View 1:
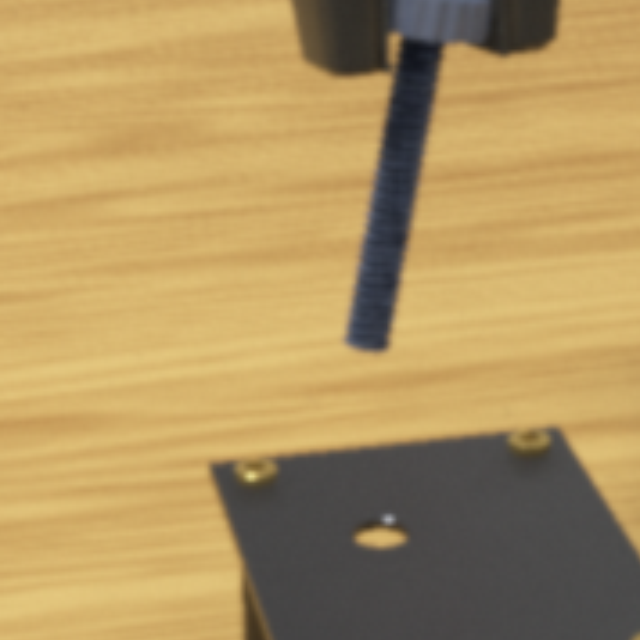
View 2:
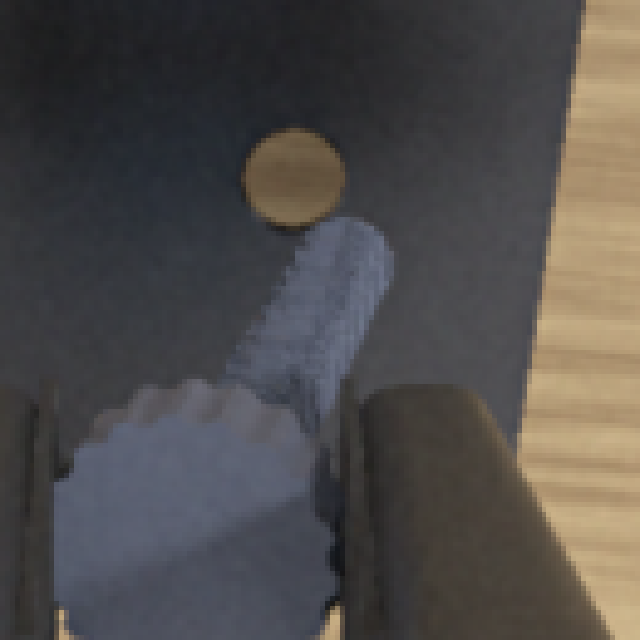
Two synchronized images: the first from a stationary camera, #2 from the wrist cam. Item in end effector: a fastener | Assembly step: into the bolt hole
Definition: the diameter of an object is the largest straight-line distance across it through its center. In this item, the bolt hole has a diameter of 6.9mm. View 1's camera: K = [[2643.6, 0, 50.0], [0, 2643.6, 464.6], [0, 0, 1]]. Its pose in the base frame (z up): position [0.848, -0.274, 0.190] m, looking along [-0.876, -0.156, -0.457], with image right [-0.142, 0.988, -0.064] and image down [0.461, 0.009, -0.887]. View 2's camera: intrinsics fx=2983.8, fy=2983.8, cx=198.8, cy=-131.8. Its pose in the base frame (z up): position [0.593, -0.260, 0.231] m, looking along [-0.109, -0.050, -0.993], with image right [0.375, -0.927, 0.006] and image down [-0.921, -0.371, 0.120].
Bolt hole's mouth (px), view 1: [380, 531]
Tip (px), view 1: [365, 346]
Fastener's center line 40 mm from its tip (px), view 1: [426, 20]
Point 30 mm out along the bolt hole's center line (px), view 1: [378, 314]
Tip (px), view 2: [345, 261]
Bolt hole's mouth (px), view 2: [294, 181]
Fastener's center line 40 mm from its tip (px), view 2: [202, 529]
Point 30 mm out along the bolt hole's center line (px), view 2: [313, 293]
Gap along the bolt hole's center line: 26.6 mm
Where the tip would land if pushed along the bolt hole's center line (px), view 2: [324, 165]
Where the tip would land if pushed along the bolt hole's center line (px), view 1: [367, 538]
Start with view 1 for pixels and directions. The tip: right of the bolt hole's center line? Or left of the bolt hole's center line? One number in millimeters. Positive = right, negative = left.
-1.6
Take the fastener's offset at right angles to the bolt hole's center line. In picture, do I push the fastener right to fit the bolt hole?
Yes
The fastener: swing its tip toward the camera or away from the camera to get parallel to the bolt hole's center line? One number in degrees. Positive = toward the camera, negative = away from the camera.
-9
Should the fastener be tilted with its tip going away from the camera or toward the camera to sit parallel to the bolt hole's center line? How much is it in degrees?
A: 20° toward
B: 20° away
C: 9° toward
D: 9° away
D
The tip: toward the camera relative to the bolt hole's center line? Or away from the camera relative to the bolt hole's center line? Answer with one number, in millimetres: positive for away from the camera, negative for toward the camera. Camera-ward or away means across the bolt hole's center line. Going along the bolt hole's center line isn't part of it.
-1.8
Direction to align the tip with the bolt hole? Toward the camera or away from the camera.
Away
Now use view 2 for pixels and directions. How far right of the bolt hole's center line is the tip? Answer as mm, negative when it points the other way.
2.1
